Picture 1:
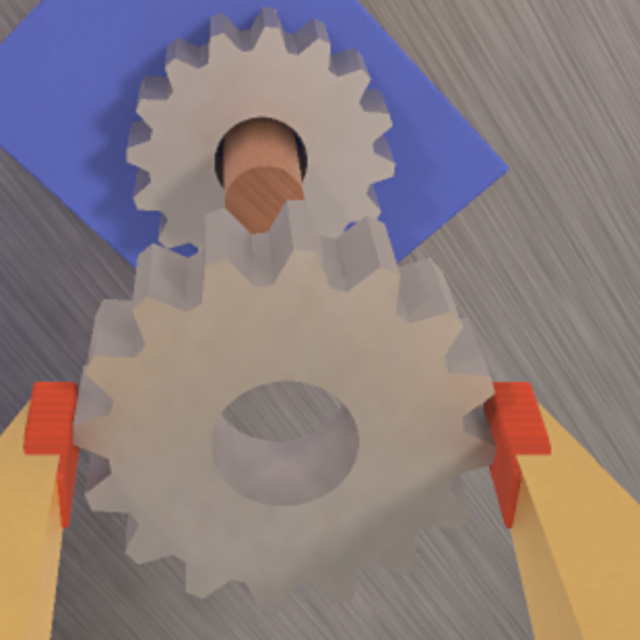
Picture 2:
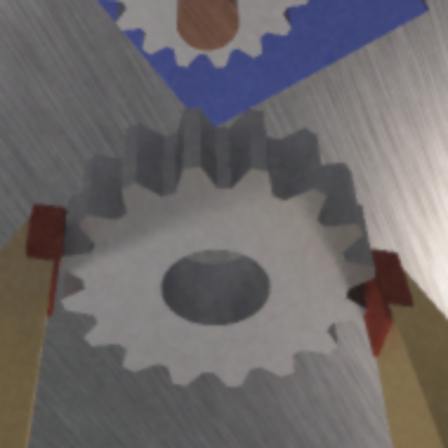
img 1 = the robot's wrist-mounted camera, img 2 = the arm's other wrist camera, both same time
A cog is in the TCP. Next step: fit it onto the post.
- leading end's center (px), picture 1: (279, 383)
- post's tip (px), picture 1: (264, 204)
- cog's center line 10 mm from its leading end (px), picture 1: (283, 424)
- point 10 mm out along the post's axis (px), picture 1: (266, 226)
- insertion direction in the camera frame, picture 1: [0.00, -0.50, 0.87]
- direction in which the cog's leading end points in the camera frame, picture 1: [0.00, -0.50, 0.87]
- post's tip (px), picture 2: (207, 23)
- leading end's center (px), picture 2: (214, 227)
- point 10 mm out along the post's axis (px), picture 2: (208, 47)
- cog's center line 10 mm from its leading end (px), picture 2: (215, 268)
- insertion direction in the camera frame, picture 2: [0.02, -0.68, 0.73]
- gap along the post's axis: 0.065 m
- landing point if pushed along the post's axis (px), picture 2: (208, 28)
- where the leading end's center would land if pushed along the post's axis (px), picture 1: (262, 197)
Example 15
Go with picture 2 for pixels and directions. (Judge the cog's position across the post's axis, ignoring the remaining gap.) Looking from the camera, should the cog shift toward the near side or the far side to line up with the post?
Near side
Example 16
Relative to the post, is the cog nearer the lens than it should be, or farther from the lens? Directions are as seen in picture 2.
Farther
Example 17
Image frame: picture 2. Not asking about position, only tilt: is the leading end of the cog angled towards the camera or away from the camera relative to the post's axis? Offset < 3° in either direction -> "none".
none
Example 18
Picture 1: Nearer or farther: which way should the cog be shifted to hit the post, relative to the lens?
Farther
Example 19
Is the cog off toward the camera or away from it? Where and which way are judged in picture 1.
toward
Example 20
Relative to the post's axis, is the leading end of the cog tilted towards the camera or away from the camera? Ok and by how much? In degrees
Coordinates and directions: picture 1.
0°
